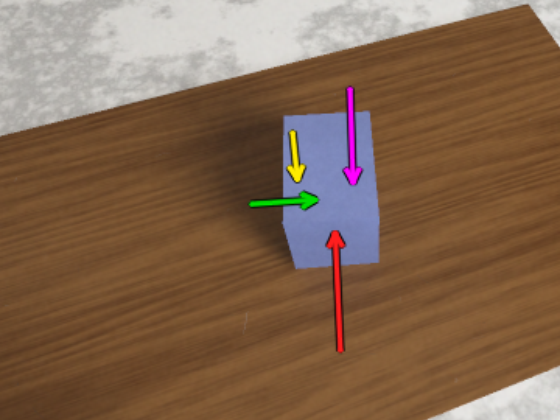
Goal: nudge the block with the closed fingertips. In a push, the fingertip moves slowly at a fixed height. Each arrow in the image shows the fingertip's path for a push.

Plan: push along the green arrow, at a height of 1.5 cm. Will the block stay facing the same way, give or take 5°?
Yes
